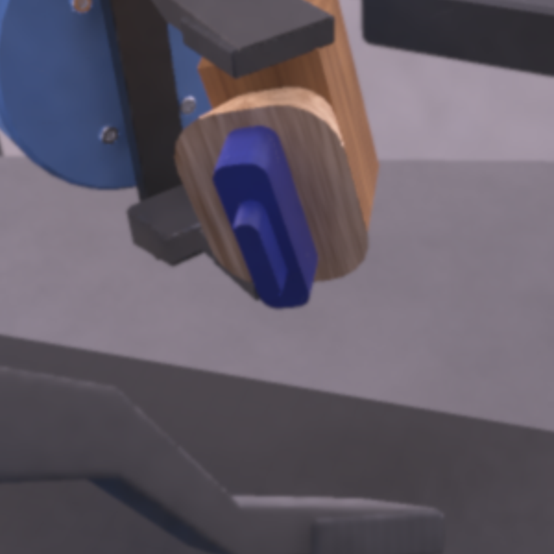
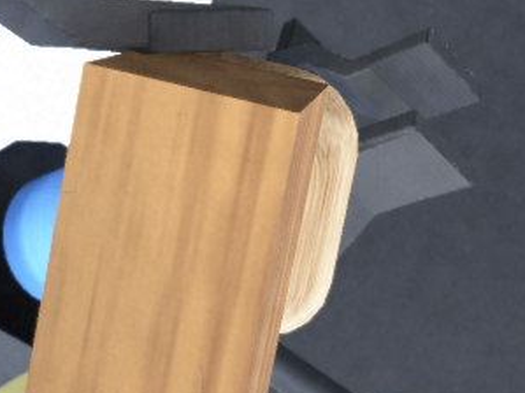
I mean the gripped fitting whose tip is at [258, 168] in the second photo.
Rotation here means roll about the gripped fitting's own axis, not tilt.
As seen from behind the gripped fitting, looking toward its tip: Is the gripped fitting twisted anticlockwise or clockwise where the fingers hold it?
clockwise
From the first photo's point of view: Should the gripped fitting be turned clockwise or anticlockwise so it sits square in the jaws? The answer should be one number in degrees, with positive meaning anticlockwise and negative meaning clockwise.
-13
